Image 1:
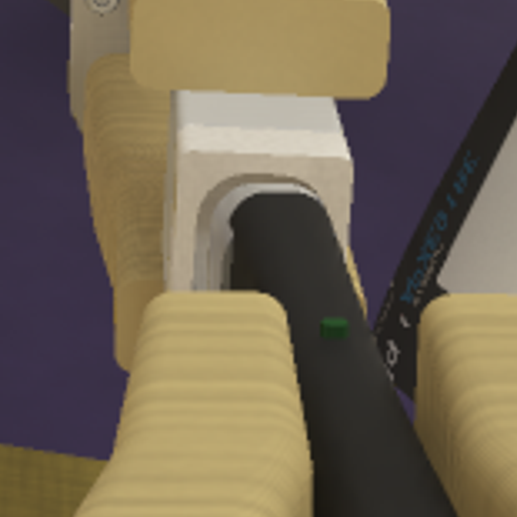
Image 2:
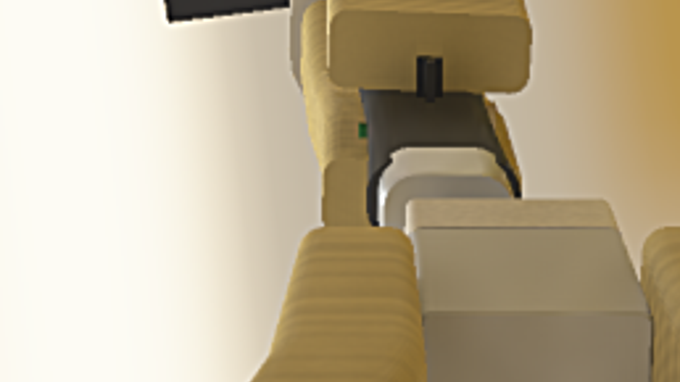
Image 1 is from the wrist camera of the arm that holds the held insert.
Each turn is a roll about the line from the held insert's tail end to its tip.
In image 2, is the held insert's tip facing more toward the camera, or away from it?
toward
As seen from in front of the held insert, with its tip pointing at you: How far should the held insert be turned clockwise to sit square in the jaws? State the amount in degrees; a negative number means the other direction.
1.7
